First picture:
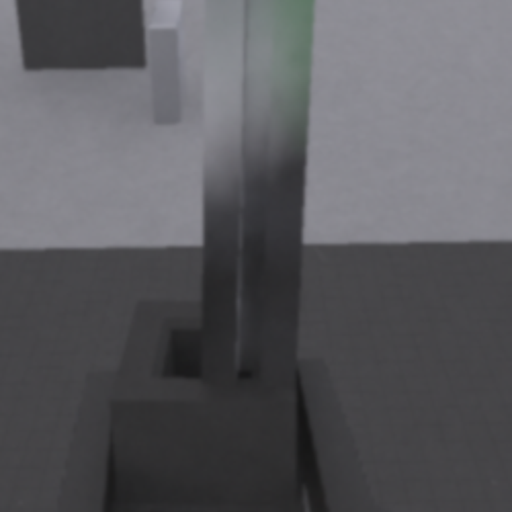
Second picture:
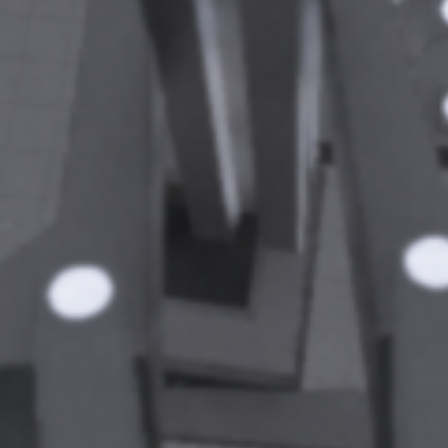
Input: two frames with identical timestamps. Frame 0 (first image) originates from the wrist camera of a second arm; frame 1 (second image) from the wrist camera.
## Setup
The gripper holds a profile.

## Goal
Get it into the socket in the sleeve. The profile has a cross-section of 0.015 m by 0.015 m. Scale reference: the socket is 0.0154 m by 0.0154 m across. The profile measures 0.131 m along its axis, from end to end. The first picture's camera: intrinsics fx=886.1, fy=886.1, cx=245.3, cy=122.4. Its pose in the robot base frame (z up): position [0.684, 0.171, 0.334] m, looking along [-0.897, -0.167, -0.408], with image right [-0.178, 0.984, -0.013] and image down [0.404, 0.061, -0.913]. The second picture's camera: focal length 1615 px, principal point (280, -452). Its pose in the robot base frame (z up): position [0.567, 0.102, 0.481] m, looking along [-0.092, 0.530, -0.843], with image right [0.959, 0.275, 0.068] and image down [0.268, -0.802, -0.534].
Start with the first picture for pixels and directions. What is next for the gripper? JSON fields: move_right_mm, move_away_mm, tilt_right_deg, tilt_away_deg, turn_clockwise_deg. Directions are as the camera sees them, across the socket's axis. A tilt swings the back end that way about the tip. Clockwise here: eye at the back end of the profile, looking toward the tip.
{"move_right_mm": -7.1, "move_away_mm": 7.1, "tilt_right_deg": -2, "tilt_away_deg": -1, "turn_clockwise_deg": -2}
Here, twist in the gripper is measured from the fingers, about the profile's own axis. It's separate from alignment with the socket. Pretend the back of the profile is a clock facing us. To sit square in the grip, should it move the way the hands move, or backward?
It should move backward, 14°.
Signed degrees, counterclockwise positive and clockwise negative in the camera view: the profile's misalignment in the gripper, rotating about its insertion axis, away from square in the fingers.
-14°
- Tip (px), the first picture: (251, 359)
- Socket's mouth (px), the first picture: (209, 346)
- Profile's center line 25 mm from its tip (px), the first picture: (255, 223)
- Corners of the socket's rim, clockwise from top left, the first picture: (170, 321), (254, 322), (251, 373), (160, 372)
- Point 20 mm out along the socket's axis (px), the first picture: (205, 244)
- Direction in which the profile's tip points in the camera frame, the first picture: [-0.02, 0.94, 0.33]
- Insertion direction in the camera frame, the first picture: [0.02, 0.94, 0.35]
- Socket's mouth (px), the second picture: (202, 242)
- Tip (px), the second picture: (255, 189)
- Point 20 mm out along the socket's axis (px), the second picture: (196, 215)
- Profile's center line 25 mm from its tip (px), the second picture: (251, 142)
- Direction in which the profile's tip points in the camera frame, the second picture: [0.01, 0.57, 0.82]
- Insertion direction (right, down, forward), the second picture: [0.00, 0.54, 0.84]
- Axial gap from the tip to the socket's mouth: 2.0 mm
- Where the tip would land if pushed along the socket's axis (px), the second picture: (256, 192)
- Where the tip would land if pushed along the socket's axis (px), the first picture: (251, 369)
